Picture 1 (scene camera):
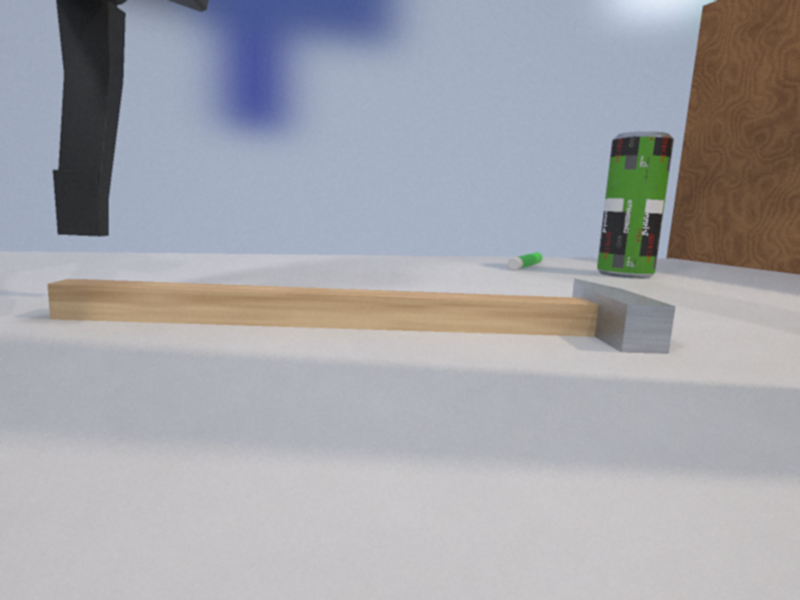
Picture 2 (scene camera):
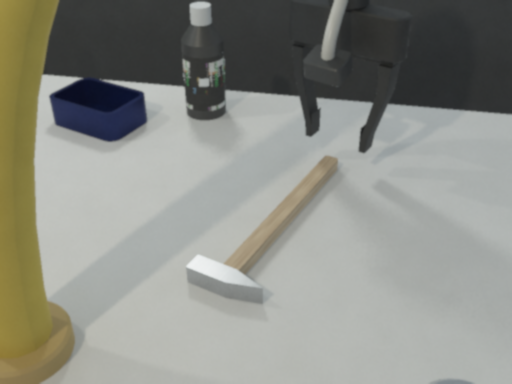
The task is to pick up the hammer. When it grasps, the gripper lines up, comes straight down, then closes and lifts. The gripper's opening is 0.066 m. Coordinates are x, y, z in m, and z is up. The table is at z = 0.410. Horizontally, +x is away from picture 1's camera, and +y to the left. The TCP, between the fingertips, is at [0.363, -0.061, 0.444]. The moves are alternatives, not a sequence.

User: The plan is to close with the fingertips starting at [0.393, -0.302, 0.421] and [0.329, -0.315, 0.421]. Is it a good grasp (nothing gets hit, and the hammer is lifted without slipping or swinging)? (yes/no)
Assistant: yes

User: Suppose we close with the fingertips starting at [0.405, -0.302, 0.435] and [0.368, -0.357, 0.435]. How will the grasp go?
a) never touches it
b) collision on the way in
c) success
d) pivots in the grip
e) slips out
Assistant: a

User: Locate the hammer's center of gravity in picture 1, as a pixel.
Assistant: [565, 312]

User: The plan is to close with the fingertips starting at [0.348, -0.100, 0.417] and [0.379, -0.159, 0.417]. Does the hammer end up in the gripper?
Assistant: No

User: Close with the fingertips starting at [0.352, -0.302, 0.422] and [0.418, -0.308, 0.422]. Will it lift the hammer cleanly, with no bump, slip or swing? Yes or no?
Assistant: Yes

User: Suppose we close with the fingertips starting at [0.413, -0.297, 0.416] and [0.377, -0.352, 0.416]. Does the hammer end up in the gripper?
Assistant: Yes

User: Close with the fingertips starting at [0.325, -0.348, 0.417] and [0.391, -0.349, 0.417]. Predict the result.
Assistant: A finger catches its edge, and pushes it aside.

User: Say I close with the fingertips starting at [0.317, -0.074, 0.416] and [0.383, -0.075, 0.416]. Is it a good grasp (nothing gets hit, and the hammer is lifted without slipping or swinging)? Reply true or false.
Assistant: false

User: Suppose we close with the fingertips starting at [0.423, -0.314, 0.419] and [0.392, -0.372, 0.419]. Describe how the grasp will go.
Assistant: It's held firmly, and lifts cleanly.

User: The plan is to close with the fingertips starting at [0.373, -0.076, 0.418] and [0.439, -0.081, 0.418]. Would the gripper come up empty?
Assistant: Yes
